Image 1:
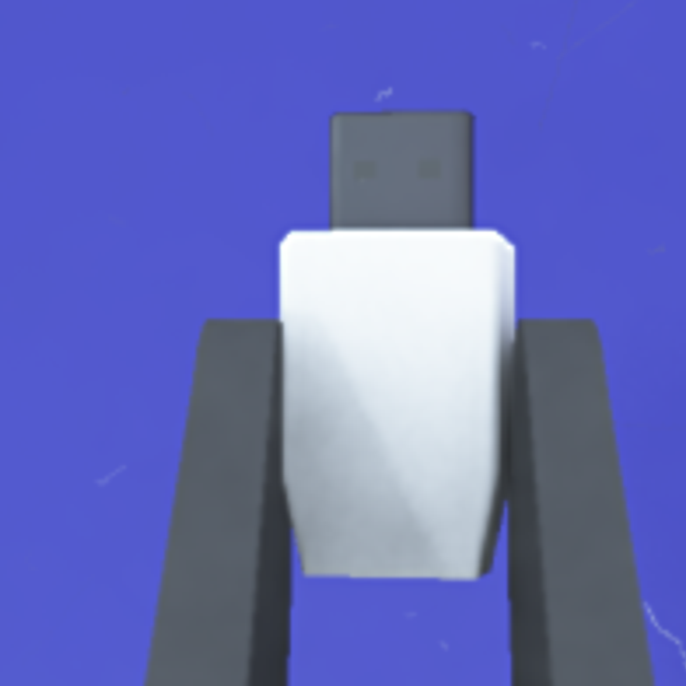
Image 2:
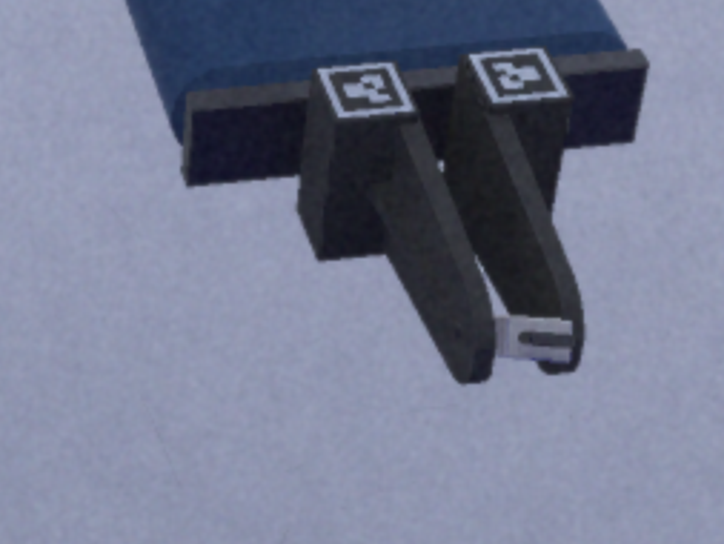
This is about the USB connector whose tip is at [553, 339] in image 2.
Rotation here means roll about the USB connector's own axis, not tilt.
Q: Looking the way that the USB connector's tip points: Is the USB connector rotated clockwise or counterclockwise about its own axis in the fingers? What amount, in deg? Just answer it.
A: Counterclockwise, 10.6 deg
